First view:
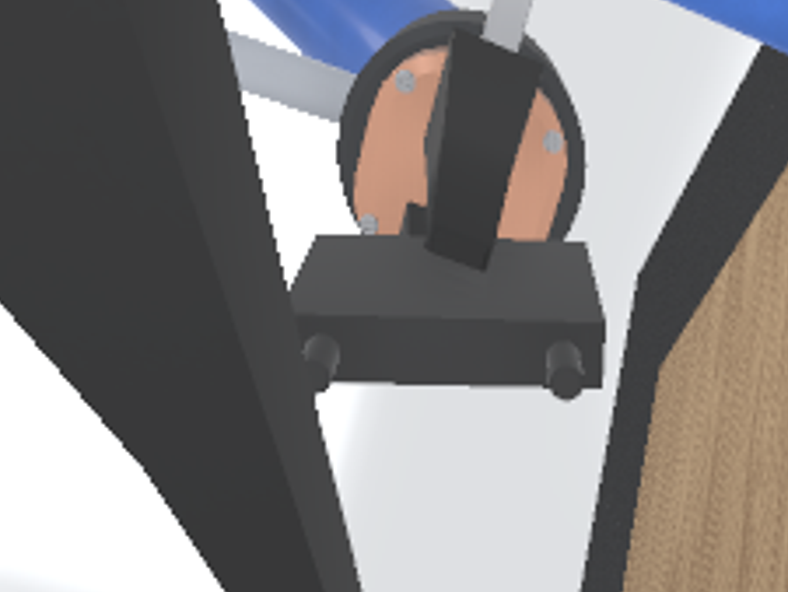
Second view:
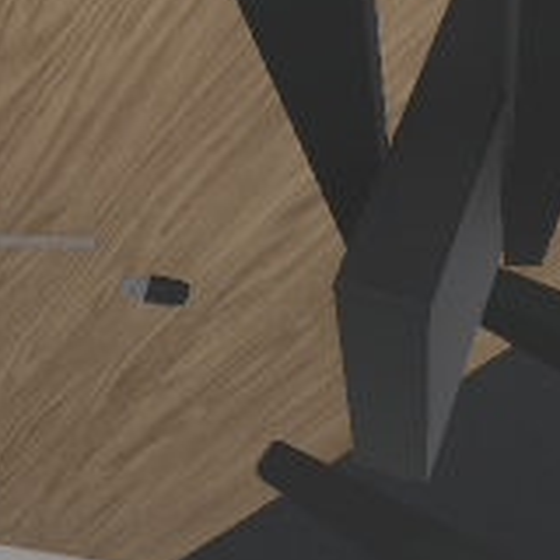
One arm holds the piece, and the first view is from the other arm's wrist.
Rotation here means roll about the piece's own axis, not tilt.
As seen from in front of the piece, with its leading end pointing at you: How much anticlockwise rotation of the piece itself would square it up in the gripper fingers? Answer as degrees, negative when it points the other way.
-18.1

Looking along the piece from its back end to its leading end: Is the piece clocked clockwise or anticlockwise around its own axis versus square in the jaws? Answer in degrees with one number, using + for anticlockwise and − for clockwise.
-18.1
